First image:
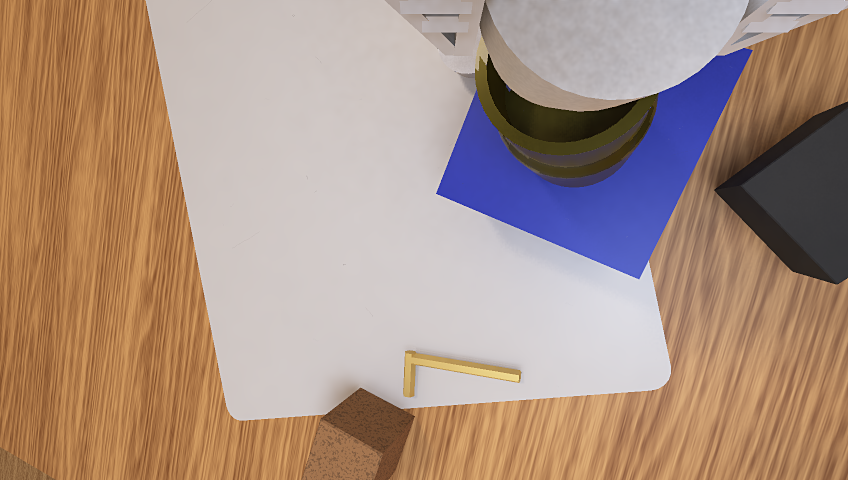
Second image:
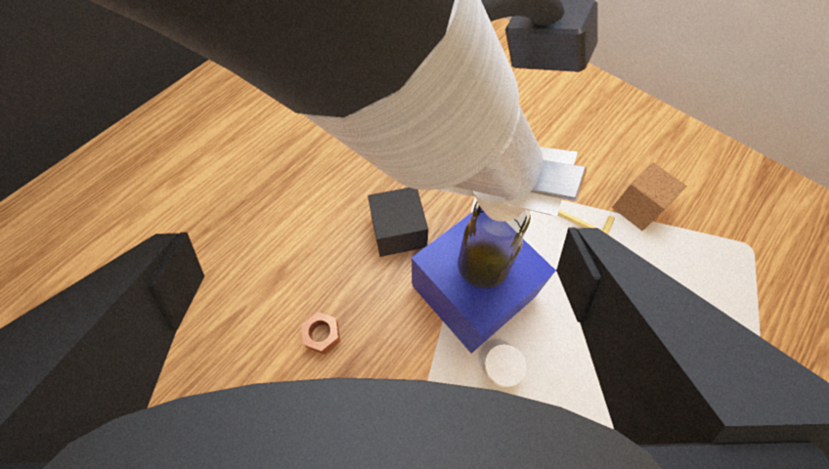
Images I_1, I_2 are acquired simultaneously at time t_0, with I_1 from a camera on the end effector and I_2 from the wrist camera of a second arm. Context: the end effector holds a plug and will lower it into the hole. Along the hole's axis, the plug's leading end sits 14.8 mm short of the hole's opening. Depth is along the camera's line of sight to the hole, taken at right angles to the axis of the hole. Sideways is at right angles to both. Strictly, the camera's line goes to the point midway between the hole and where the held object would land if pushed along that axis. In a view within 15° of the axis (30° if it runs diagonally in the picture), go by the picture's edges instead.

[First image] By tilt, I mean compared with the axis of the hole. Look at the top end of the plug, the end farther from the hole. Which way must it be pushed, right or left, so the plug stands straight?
Left

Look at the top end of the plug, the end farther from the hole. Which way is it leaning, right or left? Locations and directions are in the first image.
Right

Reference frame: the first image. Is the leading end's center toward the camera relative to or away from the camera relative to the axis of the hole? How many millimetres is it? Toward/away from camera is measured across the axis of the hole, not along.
1.0 mm away

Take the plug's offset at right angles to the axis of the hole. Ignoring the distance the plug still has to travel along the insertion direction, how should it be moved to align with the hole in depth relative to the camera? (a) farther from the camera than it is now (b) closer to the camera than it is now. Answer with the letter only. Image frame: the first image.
b

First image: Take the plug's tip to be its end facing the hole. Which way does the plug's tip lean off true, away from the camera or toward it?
Away

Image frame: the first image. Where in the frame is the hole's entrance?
(565, 61)

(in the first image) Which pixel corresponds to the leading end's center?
(562, 30)

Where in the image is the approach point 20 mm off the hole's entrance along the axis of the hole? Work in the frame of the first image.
(560, 25)

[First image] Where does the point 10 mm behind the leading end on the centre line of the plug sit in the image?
(581, 6)

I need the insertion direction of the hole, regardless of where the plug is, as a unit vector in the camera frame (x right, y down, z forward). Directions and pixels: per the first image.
[0.34, -0.06, 0.94]

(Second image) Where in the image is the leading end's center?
(505, 204)

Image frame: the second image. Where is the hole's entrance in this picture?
(501, 214)

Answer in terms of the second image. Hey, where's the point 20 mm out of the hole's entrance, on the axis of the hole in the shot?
(507, 199)

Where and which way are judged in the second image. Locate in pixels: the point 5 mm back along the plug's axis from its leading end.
(504, 199)

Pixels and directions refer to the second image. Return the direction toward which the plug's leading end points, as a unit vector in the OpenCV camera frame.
[0.29, 0.57, 0.77]

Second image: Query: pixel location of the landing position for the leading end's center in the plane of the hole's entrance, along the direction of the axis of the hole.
(501, 215)

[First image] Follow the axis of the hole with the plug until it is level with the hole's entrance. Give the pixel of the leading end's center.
(566, 56)

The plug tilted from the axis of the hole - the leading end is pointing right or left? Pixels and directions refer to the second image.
right

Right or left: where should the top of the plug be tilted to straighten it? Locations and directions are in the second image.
right

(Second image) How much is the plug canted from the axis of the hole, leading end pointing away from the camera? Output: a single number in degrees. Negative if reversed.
-2.5

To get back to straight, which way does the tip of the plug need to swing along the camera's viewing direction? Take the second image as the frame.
Away from the camera
